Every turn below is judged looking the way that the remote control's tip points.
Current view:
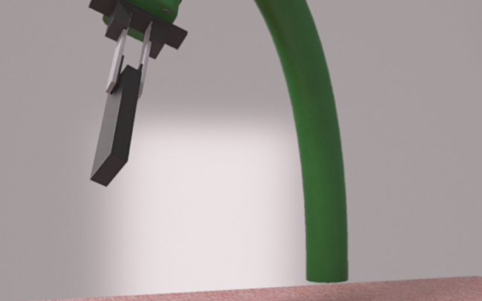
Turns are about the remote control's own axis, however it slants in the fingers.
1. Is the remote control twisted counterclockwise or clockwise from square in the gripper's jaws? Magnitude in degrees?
6° counterclockwise
